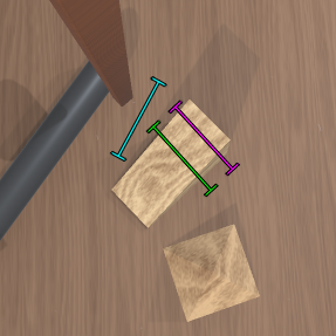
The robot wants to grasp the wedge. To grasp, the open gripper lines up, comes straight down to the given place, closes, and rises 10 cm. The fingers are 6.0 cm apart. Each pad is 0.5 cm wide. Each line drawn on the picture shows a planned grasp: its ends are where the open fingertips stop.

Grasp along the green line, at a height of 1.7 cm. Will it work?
Yes.
